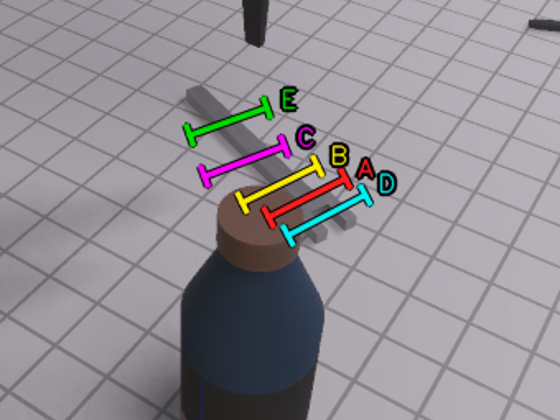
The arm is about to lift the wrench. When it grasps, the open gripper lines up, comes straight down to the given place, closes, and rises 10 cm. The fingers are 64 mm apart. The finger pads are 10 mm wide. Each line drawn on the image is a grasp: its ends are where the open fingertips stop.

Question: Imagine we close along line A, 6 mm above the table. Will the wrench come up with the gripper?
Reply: Yes
